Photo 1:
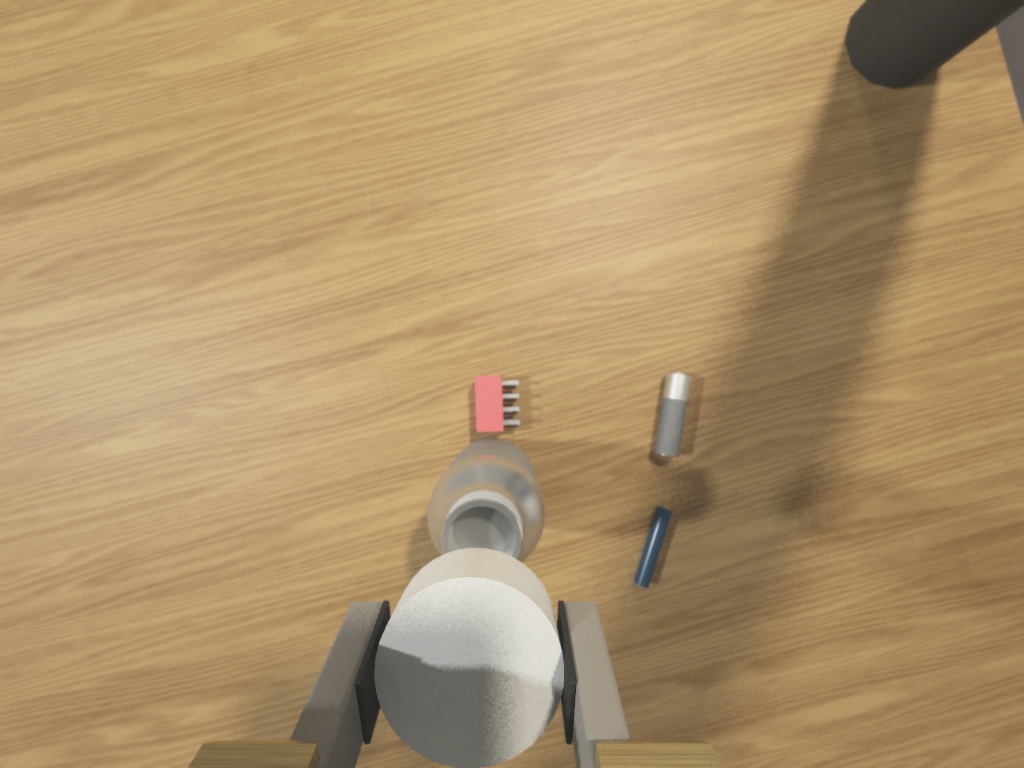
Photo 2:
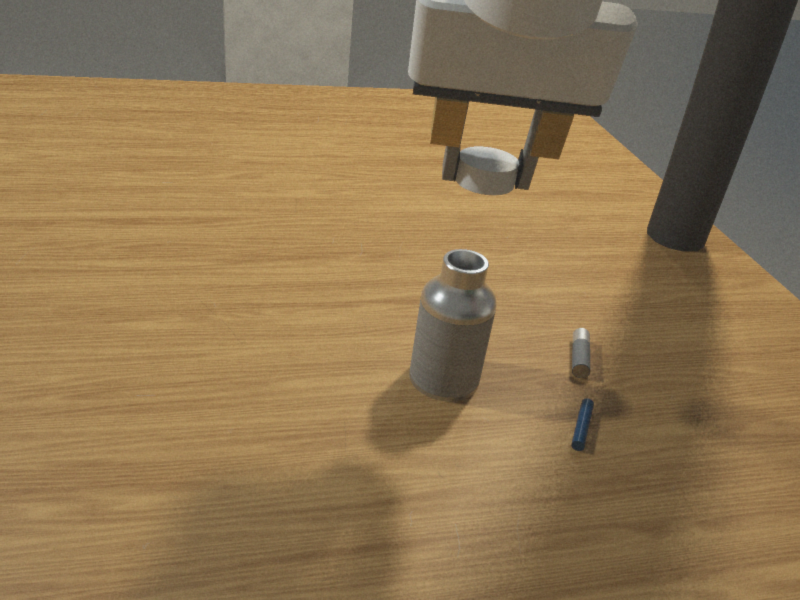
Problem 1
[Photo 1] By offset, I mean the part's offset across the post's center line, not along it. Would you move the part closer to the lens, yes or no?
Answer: No
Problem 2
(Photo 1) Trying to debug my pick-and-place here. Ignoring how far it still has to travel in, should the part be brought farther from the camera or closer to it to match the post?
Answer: Farther
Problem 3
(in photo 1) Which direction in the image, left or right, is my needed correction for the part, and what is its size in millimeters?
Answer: Left, 2.2 mm
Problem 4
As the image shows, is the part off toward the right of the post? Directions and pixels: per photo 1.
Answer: Yes
